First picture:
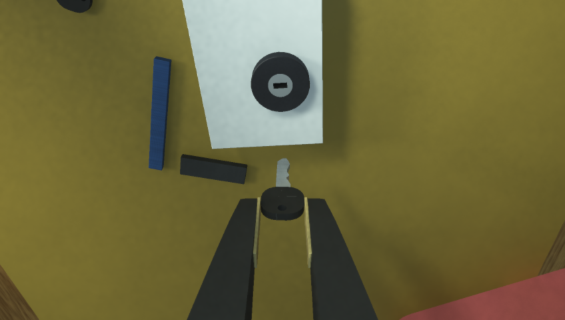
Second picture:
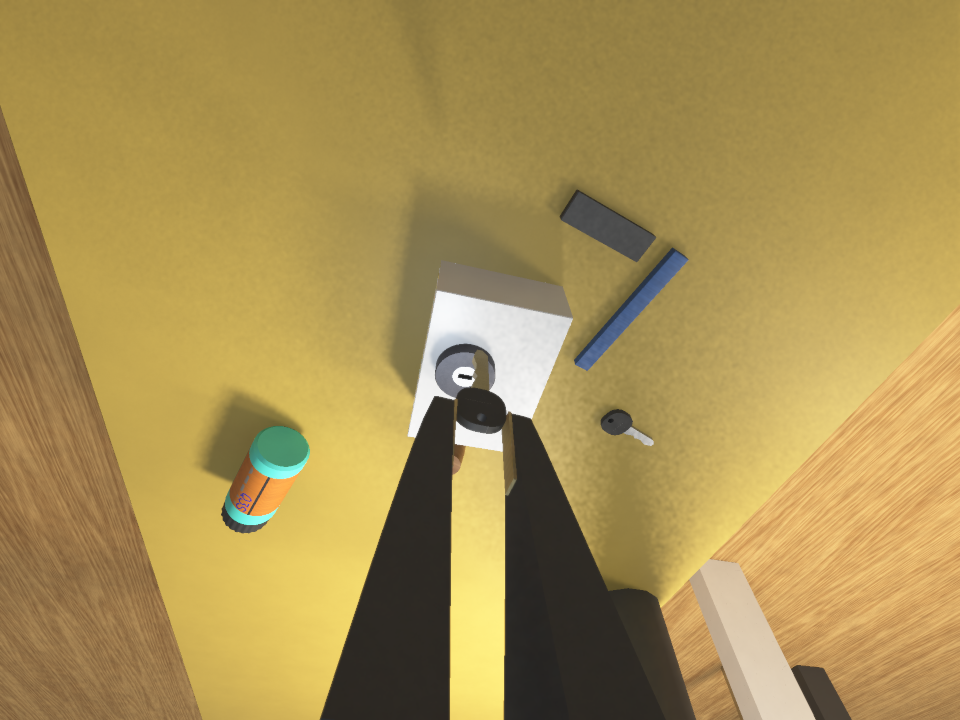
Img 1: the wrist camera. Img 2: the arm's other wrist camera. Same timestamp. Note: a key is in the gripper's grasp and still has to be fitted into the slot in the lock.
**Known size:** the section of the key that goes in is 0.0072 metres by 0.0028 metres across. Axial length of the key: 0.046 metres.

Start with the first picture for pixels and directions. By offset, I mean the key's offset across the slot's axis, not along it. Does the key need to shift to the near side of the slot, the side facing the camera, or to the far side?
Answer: near

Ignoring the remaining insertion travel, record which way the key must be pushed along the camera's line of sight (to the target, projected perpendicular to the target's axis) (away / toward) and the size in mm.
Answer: Toward, 32.6 mm

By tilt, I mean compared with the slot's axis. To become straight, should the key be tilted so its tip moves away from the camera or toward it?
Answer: It should be tilted so its tip moves toward the camera.

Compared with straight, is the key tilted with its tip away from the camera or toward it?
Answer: It's tilted with its tip away from the camera.

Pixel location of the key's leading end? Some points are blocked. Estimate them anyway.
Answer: (284, 160)

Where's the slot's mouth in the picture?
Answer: (280, 85)

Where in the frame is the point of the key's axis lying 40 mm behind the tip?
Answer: (282, 208)

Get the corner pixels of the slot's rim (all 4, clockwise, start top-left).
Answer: (273, 83), (287, 82), (287, 87), (273, 88)

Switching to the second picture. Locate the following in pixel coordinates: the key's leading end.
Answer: (478, 352)

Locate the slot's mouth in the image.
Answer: (465, 376)

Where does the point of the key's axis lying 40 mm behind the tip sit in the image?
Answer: (480, 418)

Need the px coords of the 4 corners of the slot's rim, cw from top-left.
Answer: (458, 373), (472, 375), (471, 380), (457, 377)

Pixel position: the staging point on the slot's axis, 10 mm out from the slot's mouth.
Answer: (464, 389)

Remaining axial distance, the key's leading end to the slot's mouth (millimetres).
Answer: 23.7 mm

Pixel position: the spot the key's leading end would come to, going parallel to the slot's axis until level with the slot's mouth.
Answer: (478, 324)

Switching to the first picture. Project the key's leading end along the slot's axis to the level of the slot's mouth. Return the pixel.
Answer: (284, 137)
